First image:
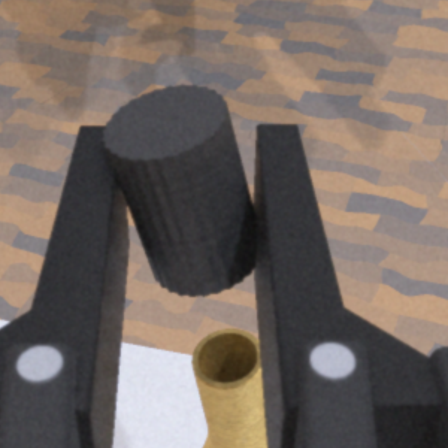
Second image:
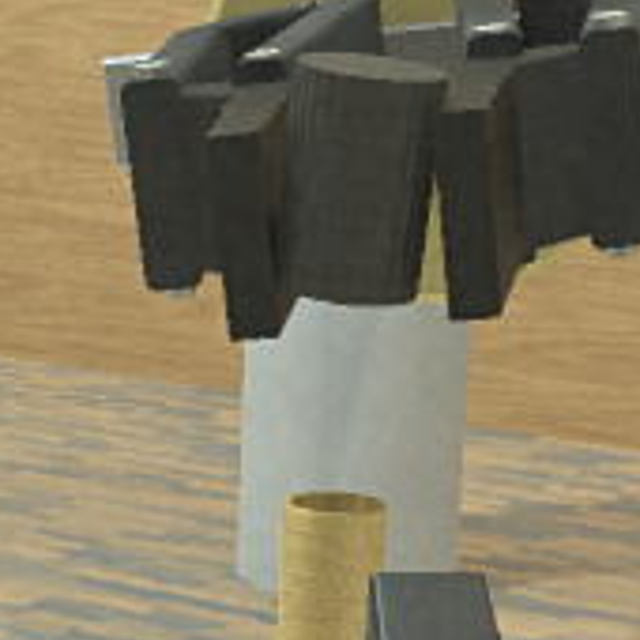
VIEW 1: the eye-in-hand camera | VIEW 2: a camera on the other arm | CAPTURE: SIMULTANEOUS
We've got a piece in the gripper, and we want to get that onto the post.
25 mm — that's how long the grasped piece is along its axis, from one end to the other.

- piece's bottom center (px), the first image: [207, 255]
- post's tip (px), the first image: [227, 357]
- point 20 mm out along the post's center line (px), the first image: [212, 282]
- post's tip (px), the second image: [334, 502]
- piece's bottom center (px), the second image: [344, 287]
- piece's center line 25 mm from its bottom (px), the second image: [371, 70]
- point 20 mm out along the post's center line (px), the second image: [342, 337]
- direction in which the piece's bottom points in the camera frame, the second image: [-0.10, 0.90, 0.43]
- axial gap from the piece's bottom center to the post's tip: 25.9 mm
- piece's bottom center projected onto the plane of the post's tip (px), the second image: [334, 502]
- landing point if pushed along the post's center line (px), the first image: [227, 355]
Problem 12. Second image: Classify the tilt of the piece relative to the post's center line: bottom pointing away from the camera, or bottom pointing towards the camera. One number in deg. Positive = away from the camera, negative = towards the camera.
5.6
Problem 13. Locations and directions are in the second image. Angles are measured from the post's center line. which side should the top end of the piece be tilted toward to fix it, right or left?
left
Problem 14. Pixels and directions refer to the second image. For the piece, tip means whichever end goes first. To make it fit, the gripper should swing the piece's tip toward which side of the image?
Right
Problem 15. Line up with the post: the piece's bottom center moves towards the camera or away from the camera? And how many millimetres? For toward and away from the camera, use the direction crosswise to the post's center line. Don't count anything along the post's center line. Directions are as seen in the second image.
away, 0.3 mm
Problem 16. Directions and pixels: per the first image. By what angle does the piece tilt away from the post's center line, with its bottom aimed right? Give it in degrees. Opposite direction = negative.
4.4
